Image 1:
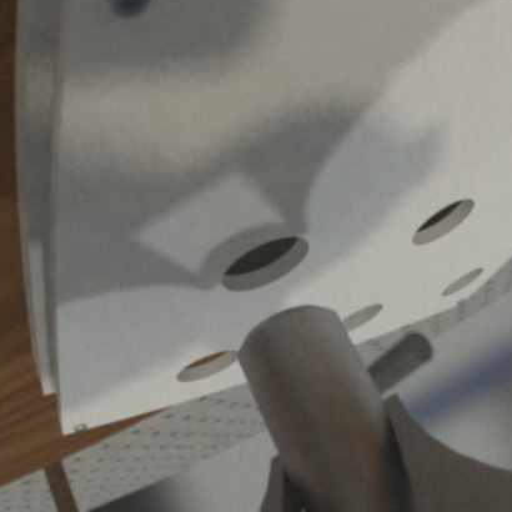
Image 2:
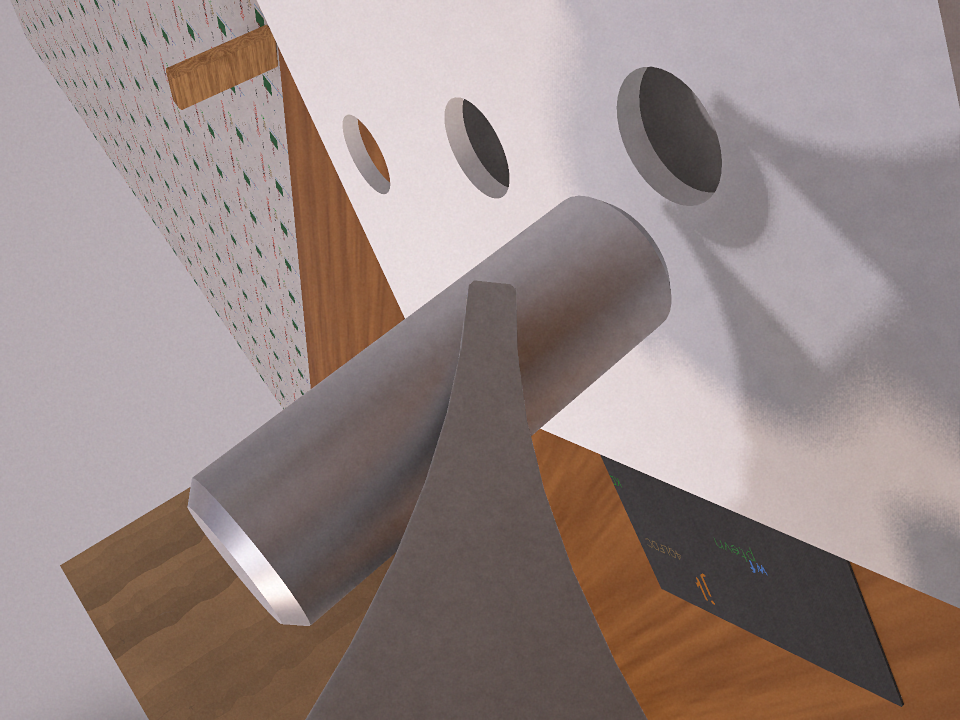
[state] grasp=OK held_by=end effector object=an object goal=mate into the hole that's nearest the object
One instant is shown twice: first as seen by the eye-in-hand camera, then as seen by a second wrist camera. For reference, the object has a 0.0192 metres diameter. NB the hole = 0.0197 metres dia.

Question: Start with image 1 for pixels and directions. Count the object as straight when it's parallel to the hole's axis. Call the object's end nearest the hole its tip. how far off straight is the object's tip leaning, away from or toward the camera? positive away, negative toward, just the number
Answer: +6.3°
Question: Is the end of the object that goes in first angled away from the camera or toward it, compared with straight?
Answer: away
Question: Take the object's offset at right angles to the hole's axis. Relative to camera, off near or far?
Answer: Near
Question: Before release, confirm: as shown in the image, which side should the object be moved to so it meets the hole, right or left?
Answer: Right
